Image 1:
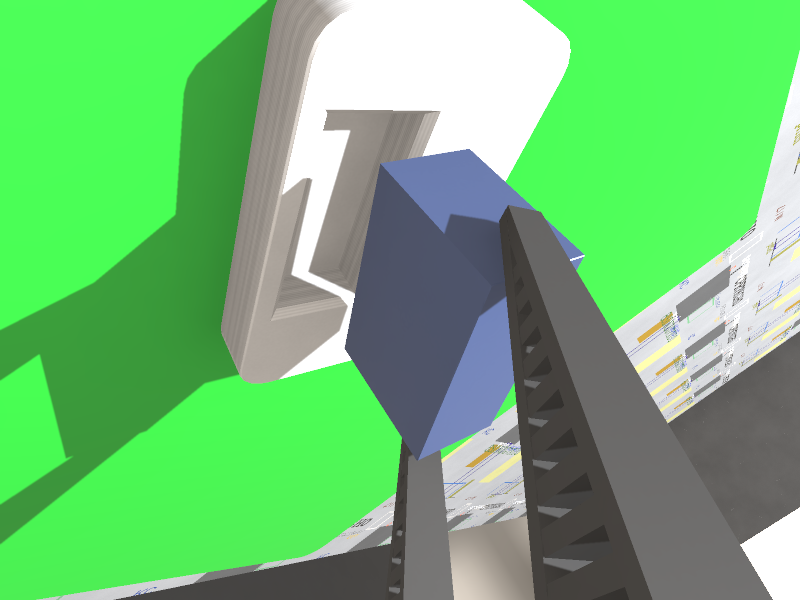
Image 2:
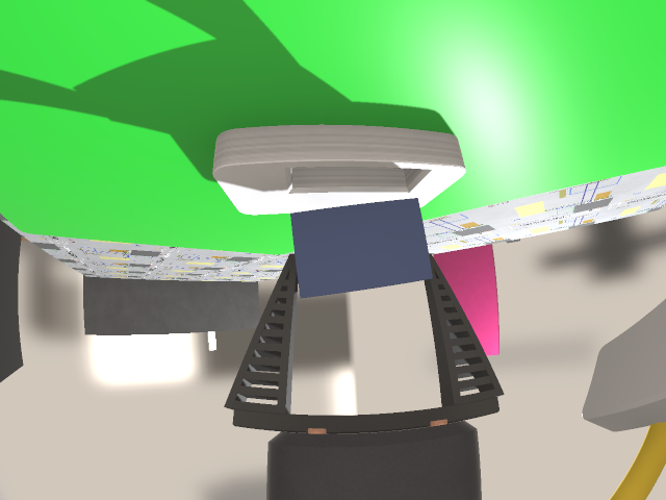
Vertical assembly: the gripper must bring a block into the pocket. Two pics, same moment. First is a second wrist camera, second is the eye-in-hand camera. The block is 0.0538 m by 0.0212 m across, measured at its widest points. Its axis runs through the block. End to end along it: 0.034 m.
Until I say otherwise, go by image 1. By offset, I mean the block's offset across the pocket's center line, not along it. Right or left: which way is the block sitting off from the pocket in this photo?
right
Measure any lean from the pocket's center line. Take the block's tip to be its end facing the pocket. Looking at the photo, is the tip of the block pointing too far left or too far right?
It's pointing too far left.
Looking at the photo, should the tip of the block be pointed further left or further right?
It should be pointed further right.
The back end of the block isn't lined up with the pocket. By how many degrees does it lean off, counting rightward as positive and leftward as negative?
+3°
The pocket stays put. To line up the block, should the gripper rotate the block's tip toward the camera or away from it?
Rotate the tip 3° toward the camera.
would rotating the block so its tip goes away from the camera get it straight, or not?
no
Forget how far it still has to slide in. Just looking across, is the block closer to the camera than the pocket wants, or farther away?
farther away
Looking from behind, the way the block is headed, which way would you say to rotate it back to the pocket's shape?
Clockwise.
